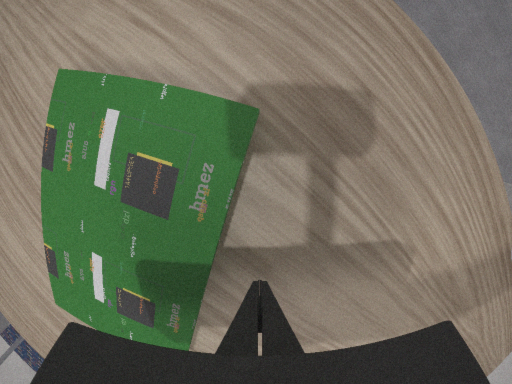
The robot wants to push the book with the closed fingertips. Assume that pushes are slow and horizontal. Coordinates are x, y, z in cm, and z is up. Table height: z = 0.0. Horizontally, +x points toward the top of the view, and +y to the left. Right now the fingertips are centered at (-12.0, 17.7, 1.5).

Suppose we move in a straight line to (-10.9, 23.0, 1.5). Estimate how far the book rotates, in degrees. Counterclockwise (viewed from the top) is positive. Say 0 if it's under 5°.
0
